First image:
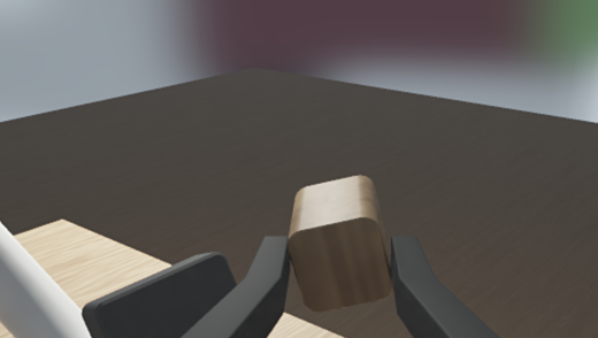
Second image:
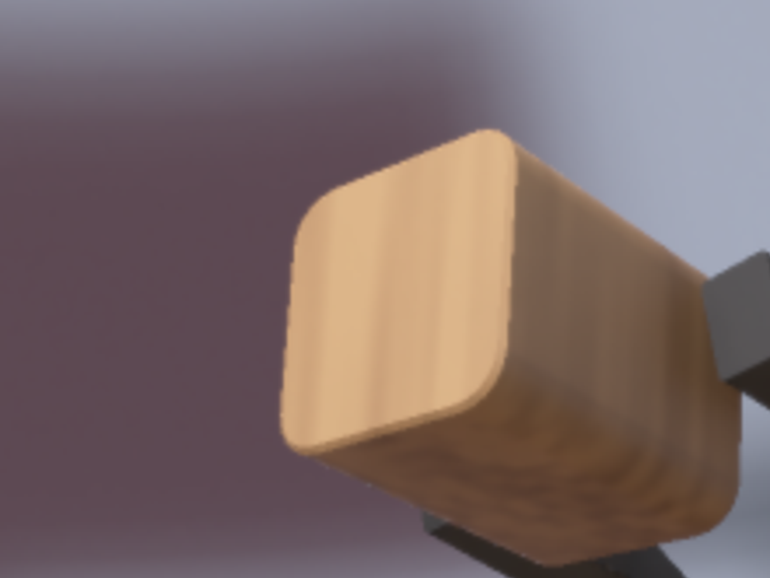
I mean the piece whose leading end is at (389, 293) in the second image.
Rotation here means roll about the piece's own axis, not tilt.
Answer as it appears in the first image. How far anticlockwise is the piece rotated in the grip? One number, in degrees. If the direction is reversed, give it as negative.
13

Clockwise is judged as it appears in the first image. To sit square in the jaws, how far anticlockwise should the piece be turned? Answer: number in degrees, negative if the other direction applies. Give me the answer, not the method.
-13

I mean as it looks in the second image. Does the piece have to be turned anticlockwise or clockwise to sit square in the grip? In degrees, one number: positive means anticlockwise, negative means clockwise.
13

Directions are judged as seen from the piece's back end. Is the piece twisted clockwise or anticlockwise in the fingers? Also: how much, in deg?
Anticlockwise, 13°
